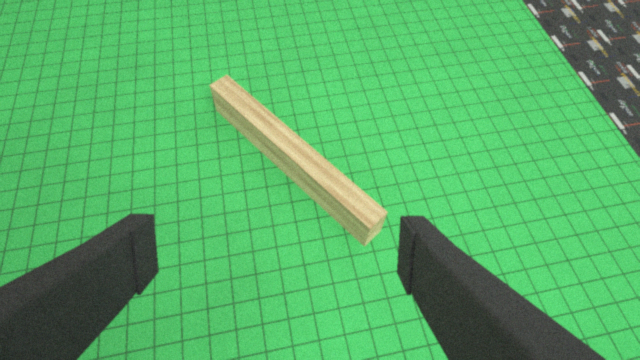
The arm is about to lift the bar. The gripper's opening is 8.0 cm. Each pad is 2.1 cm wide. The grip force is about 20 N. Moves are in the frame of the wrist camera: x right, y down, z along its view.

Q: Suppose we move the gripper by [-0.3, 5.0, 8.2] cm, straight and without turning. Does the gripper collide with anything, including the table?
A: No.

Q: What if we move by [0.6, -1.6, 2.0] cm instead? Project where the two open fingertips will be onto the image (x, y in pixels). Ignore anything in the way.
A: [194, 193] and [404, 195]

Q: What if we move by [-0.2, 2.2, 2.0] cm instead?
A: [173, 293] and [384, 293]

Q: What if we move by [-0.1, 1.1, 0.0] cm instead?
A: [153, 275] and [395, 276]

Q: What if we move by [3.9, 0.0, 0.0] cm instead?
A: [275, 243] and [515, 244]

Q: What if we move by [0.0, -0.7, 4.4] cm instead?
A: [197, 211] and [379, 213]

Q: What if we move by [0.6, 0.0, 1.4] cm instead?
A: [188, 236] and [407, 237]

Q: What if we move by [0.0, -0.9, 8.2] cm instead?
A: [219, 201] and [368, 202]
